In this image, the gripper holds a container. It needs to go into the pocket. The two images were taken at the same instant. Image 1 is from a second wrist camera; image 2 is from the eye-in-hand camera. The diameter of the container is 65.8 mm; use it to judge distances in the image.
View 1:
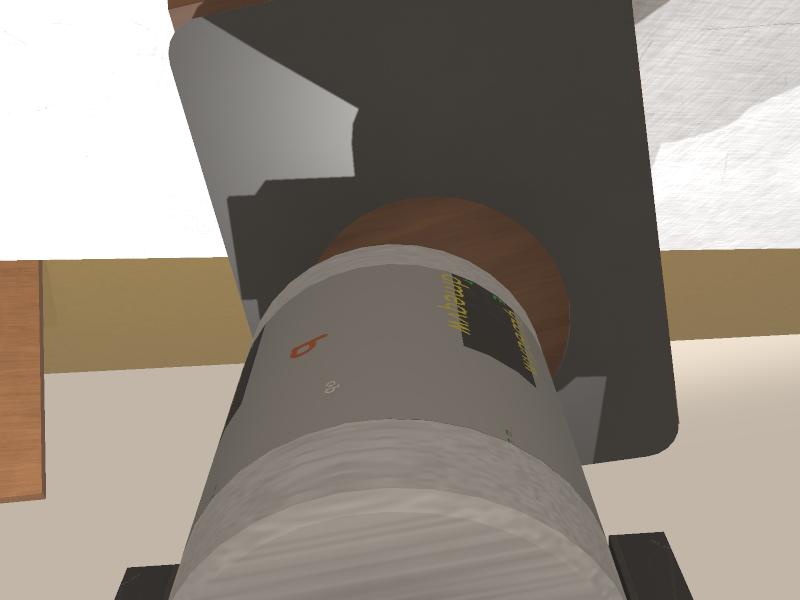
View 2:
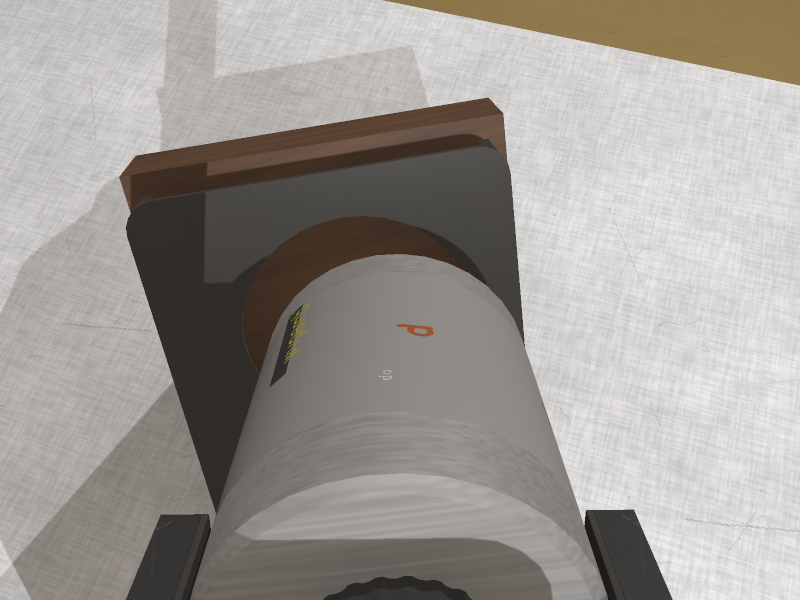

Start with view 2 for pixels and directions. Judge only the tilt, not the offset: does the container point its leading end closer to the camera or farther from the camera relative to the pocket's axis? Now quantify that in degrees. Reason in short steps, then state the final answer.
Leading end at (396, 371)
50 mm back along its center line: (397, 495)
If it were straight, that would be at (418, 500)
The difference has a component of 7.6 px closer to the camera
At about 3.95 px/mm, that's 7.6 / 3.95 = 1.9 mm
Its rear end leans asin(1.9 / 50) = 2° that way, so its leading end points farther from the camera
=> Farther, 2°
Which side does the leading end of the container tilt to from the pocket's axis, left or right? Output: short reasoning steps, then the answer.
Leading end at (396, 371)
50 mm back along its center line: (397, 495)
If it were straight, that would be at (418, 500)
The difference has a component of 20.1 px left
At about 5.03 px/mm, that's 20.1 / 5.03 = 4.0 mm
Its rear end leans asin(4.0 / 50) = 5° that way, so its leading end points right
=> Right
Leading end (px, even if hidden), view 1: (395, 379)
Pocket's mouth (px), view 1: (435, 325)
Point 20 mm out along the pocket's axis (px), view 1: (431, 361)
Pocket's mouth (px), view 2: (360, 326)
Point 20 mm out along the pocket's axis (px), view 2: (364, 361)
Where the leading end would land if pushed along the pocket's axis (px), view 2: (388, 322)
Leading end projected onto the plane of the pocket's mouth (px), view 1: (404, 330)
